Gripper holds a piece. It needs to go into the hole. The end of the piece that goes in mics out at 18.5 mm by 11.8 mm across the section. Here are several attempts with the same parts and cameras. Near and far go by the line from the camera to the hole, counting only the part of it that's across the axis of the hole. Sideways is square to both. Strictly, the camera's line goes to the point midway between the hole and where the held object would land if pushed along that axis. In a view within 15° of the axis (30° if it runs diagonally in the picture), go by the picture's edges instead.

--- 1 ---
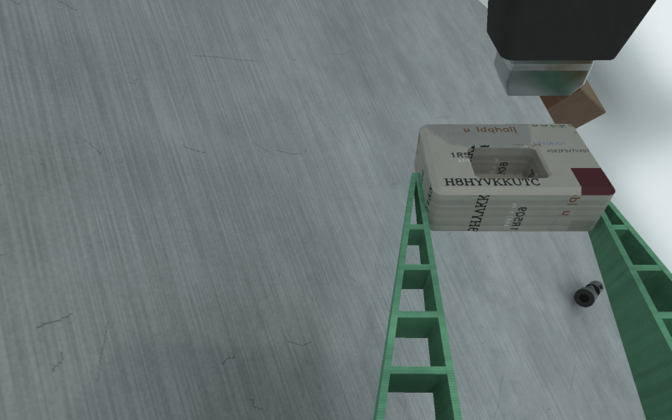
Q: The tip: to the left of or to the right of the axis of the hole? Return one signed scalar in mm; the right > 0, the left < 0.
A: 0.0
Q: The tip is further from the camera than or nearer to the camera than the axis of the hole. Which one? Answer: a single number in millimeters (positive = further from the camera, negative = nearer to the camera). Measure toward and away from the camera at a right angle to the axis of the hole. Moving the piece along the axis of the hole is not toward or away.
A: 0.0
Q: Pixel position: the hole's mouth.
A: (507, 160)
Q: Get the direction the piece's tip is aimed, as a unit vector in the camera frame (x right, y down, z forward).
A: [0.01, 0.70, 0.71]

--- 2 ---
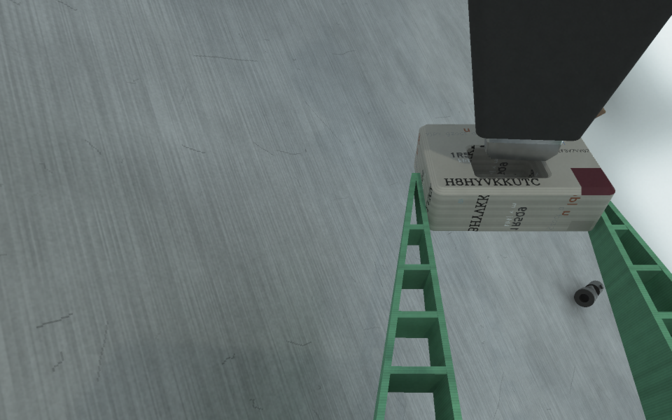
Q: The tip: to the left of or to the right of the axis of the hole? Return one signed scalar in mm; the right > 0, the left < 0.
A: 1.3
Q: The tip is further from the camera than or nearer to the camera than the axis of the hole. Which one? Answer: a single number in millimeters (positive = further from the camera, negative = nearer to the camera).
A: 1.2
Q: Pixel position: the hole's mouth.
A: (507, 160)
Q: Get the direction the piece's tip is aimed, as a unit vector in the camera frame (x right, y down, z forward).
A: [0.12, 0.63, 0.77]

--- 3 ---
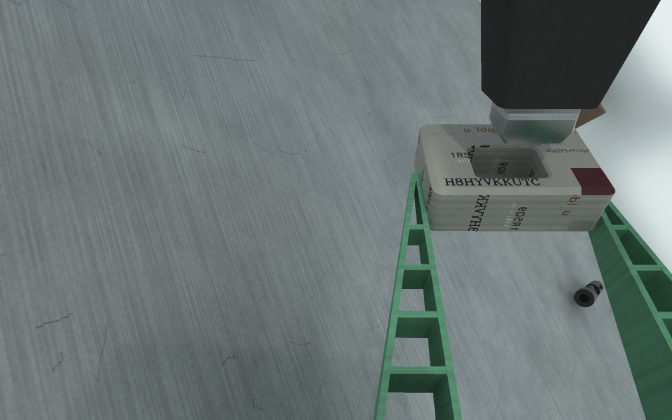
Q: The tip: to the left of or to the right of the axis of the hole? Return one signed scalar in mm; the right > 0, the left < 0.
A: 2.7
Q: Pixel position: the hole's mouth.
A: (507, 160)
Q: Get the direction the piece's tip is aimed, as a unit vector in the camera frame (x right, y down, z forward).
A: [-0.01, 0.84, 0.54]

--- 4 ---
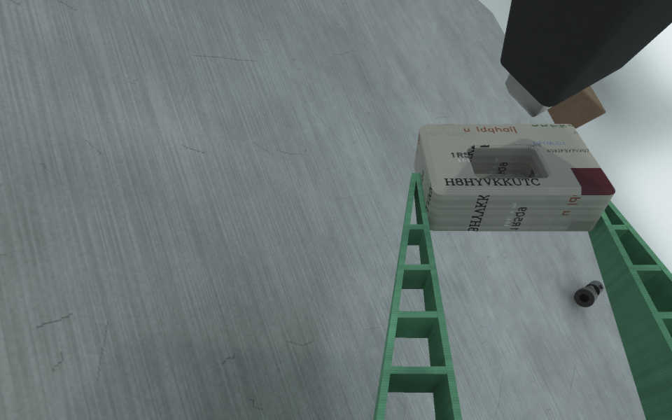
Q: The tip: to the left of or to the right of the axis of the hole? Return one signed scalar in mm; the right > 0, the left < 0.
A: 2.7
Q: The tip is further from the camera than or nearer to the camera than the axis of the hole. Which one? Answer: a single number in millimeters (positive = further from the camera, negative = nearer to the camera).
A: 3.1
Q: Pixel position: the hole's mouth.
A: (507, 160)
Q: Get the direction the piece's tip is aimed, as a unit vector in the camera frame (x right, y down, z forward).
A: [0.02, 0.41, 0.91]

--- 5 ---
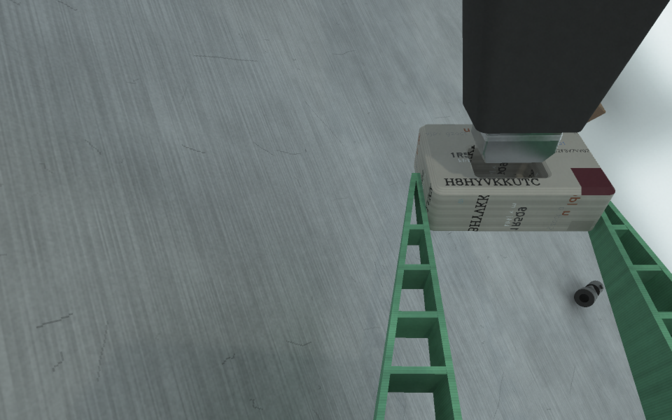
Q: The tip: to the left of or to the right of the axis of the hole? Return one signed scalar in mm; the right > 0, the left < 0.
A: -0.4
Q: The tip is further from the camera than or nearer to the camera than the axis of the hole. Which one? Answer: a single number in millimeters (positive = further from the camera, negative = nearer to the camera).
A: -7.7
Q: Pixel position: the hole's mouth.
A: (507, 160)
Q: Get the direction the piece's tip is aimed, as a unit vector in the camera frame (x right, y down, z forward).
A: [0.00, 0.76, 0.65]

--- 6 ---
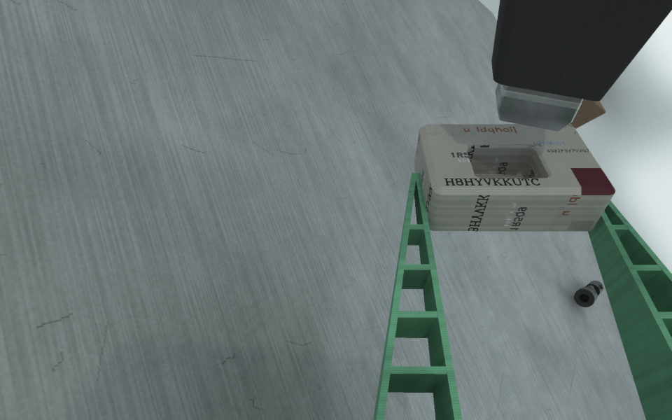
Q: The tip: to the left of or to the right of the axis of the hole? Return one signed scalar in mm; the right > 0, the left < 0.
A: 1.2
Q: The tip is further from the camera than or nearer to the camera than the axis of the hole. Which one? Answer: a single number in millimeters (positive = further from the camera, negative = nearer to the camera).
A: 1.6
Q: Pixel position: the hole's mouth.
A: (507, 160)
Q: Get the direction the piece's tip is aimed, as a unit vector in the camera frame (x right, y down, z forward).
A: [-0.09, 0.76, 0.65]

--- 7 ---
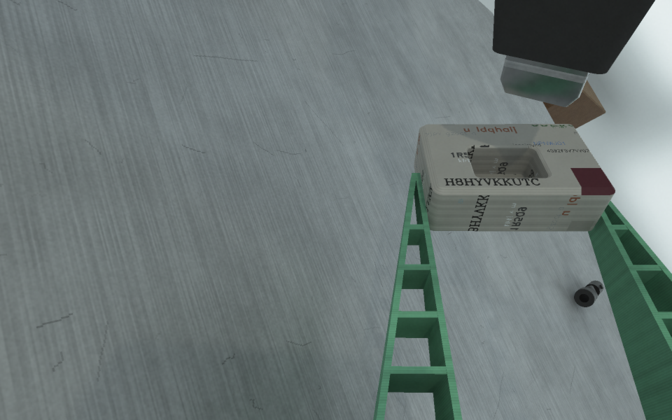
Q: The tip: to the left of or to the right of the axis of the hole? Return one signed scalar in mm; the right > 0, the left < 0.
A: 1.8
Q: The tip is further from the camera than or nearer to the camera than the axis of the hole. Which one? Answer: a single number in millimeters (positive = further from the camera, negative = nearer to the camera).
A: 2.1
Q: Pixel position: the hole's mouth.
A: (507, 160)
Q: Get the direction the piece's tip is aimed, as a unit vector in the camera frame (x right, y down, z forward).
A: [0.01, 0.73, 0.68]

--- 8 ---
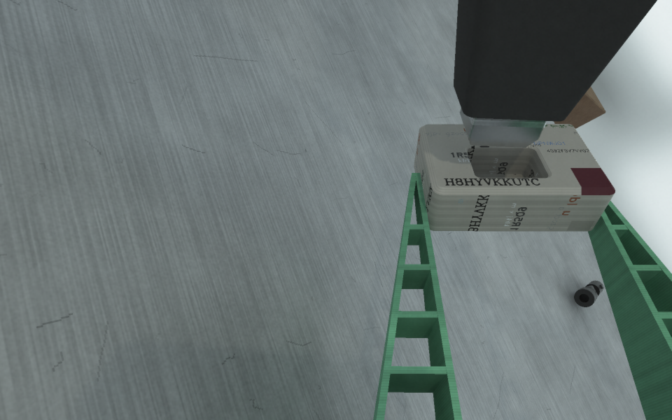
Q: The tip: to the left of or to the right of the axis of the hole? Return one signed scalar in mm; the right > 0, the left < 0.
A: -5.3
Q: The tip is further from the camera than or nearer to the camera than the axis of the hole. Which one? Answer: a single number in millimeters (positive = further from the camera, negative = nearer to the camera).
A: -3.5
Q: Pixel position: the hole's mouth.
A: (507, 160)
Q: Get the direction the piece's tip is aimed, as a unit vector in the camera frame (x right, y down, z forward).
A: [-0.04, 0.70, 0.71]
